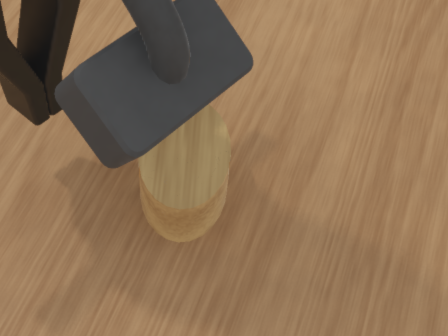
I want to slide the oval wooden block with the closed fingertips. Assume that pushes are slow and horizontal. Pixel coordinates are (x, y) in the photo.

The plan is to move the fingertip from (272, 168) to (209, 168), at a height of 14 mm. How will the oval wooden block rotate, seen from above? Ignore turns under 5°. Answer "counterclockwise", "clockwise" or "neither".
neither
